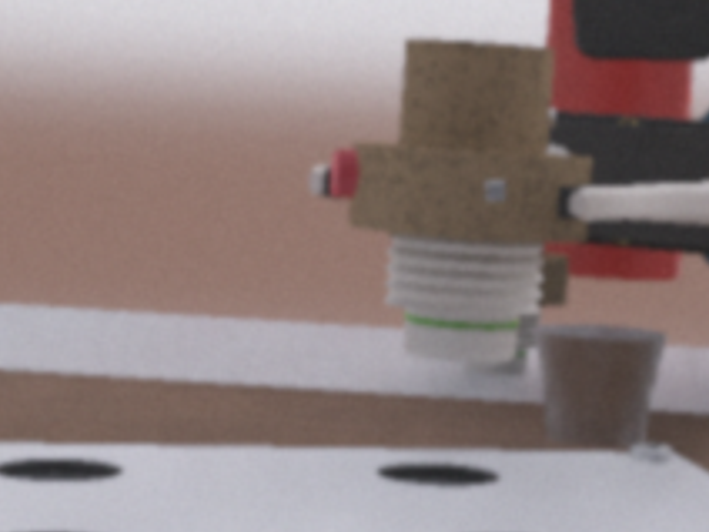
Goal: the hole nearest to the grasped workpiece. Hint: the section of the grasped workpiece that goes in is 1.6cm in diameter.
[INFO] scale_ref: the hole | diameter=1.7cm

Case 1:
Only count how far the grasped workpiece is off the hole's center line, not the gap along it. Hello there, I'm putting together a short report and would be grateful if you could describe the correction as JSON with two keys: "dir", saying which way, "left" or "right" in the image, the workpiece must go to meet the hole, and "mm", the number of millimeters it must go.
{"dir": "left", "mm": 2}
